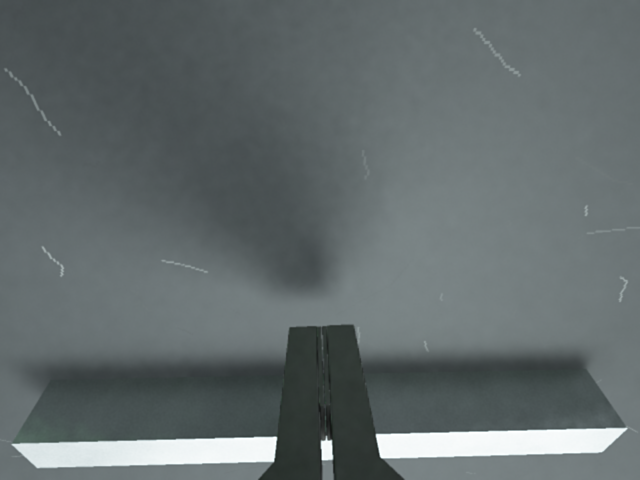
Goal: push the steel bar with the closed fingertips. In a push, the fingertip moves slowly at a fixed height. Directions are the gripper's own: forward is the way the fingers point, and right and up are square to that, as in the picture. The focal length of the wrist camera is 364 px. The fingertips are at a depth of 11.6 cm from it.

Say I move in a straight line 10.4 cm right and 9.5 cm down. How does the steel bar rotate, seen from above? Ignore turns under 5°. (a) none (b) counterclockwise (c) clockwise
c

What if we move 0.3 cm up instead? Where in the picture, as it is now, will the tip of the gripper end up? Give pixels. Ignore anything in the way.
(322, 340)
